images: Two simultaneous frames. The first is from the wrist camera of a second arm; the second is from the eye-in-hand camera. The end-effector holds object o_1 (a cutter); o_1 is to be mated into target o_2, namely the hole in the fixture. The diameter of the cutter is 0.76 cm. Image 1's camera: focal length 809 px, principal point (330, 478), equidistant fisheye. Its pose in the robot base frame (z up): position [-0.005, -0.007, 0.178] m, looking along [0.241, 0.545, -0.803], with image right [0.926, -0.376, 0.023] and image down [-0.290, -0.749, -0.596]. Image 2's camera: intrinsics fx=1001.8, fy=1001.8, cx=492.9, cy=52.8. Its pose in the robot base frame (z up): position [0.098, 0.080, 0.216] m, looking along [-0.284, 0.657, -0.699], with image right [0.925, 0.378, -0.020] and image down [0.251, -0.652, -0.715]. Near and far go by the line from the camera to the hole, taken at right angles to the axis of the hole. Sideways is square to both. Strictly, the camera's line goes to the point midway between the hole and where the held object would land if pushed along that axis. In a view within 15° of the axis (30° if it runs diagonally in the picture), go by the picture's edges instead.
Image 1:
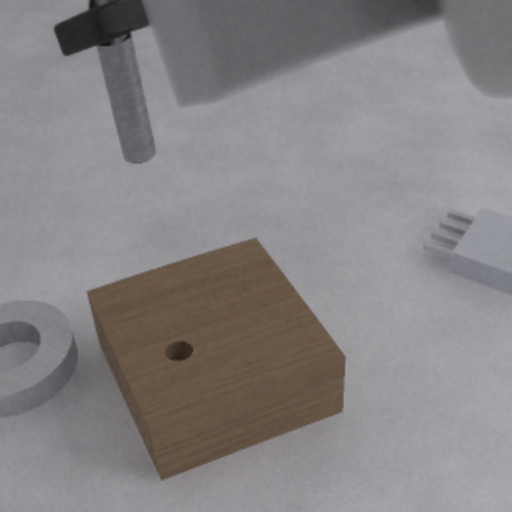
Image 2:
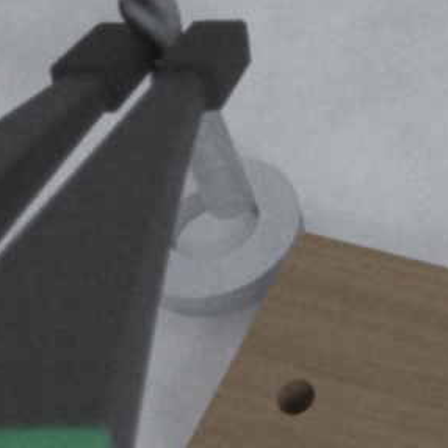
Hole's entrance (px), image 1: (178, 351)
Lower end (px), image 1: (140, 156)
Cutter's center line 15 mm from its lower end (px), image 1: (127, 100)
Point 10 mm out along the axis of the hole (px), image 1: (174, 324)
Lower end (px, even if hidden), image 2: (232, 204)
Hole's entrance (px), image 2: (295, 396)
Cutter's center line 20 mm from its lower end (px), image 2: (196, 120)
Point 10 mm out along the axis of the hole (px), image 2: (287, 372)
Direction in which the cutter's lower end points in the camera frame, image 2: [0.09, 0.73, 0.68]
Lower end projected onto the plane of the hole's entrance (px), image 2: (292, 385)
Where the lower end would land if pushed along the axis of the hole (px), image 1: (170, 348)

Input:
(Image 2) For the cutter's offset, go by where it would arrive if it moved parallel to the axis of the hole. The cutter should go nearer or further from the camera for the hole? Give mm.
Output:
Nearer, 2.8 mm.

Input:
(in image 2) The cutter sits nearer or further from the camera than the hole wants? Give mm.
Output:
Further, 2.8 mm.

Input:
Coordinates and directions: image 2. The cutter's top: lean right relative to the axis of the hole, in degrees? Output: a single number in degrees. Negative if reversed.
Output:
-3

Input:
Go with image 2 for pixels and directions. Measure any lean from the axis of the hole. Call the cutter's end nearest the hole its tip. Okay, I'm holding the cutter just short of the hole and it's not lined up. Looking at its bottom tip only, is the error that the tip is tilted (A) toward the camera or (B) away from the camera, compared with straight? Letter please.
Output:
A

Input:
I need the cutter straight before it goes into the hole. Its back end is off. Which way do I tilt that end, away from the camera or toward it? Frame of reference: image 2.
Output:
Toward the camera.
